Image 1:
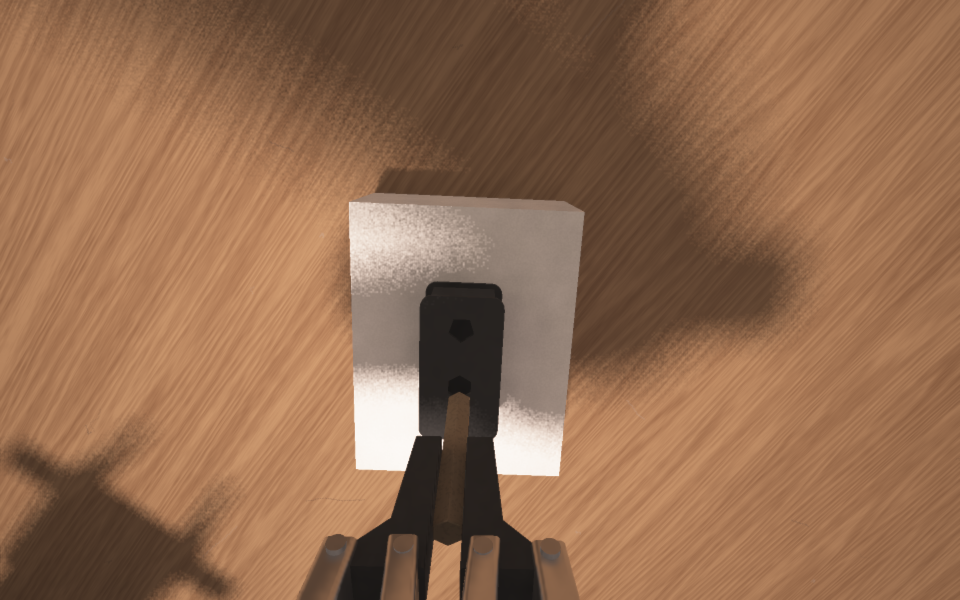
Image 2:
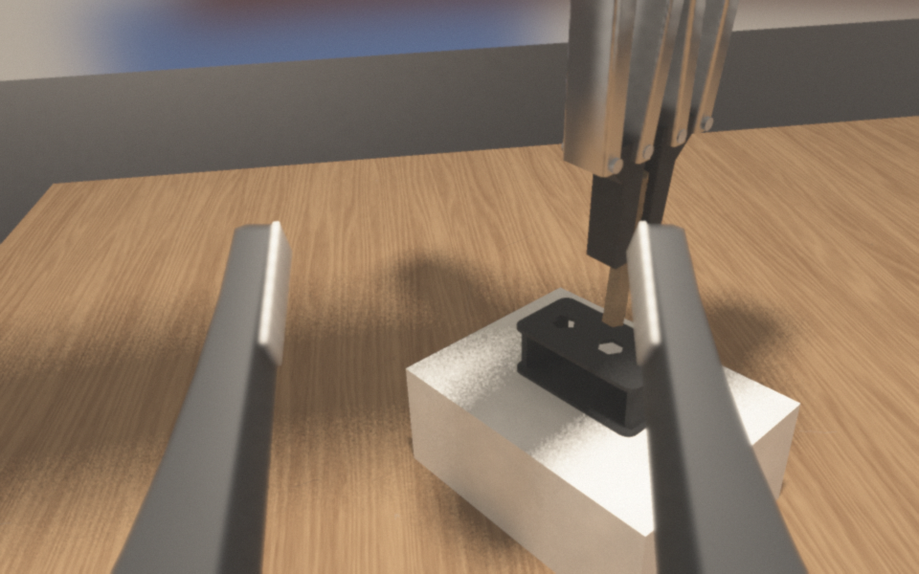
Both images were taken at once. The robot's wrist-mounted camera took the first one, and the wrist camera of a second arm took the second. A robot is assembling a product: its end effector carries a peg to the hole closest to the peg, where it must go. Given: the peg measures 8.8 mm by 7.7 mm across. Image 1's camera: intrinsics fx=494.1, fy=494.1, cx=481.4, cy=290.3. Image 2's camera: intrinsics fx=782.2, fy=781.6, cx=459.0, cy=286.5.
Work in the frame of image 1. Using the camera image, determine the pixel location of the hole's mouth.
[459, 387]
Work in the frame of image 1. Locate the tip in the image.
[459, 401]
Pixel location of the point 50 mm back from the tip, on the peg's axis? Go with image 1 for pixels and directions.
[450, 504]
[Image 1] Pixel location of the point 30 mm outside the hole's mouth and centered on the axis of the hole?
[455, 428]
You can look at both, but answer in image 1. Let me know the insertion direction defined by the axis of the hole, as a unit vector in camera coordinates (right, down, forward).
[0.00, -0.26, 0.96]
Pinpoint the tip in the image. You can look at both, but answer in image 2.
[613, 320]
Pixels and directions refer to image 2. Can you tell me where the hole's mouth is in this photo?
[610, 346]
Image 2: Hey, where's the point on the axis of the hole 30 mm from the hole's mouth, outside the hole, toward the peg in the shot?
[615, 277]
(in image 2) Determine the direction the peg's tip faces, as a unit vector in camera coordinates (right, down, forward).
[-0.01, 0.82, 0.57]
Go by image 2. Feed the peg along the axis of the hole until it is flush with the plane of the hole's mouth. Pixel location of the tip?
[611, 346]
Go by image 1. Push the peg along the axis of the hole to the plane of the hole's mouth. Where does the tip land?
[460, 387]
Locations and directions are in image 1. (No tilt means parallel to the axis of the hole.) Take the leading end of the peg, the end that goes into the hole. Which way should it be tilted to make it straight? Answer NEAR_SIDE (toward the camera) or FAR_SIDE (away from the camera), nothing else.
FAR_SIDE
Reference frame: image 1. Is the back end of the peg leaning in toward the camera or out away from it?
away
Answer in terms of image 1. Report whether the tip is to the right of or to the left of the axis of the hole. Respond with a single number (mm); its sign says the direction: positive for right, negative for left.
0.4
